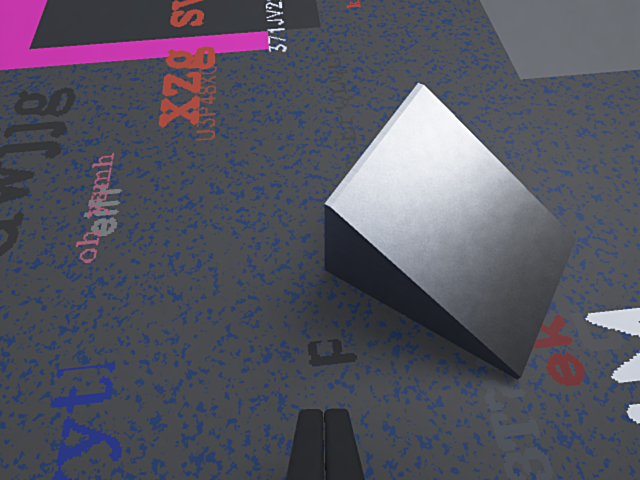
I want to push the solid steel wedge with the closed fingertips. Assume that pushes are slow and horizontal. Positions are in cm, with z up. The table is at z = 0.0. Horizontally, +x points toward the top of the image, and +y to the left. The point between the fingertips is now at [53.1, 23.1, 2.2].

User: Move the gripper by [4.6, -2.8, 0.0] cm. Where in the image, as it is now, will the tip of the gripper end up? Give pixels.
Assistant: [419, 270]

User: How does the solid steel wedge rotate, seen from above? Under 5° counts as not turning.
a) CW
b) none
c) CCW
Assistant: b

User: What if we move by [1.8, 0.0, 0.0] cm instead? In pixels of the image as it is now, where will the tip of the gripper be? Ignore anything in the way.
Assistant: [323, 368]
